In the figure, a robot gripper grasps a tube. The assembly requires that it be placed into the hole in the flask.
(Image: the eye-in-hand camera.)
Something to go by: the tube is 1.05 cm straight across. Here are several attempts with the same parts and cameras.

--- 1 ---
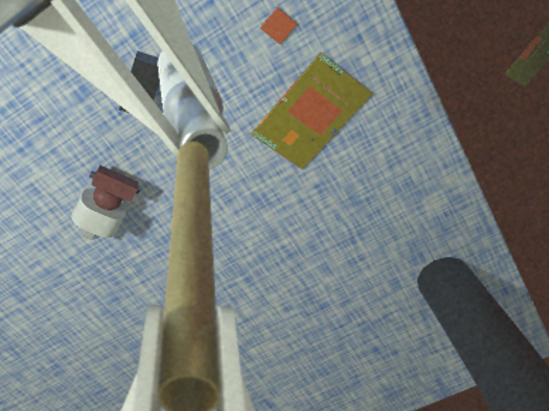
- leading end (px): (192,155)
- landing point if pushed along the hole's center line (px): (190,146)
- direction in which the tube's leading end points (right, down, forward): [0.02, -0.40, 0.92]

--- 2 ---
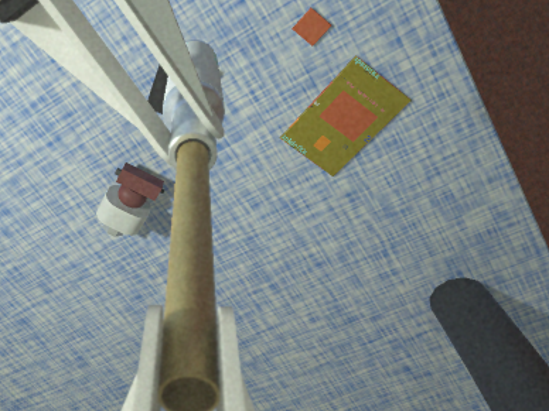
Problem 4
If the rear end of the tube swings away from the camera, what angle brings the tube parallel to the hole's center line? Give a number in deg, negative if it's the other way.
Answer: 0
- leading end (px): (192,155)
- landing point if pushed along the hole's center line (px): (192,155)
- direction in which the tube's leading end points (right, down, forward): [0.02, -0.40, 0.92]

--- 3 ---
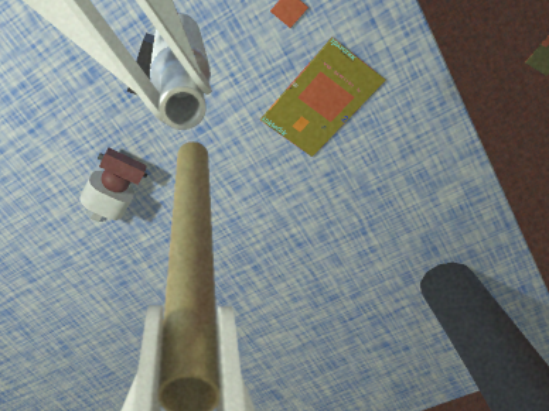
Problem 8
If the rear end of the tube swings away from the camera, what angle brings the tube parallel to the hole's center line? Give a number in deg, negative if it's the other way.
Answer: 0
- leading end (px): (192,155)
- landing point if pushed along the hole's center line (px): (191,140)
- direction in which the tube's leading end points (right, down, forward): [0.02, -0.40, 0.92]

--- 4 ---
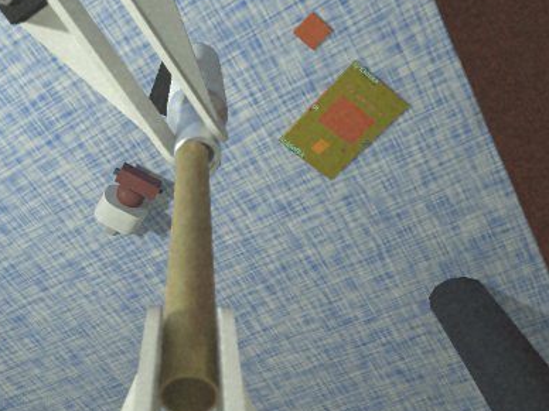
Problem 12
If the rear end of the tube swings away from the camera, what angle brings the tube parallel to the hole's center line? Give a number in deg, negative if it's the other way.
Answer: 0
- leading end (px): (192,155)
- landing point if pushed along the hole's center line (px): (192,152)
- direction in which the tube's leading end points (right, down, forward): [0.02, -0.40, 0.92]
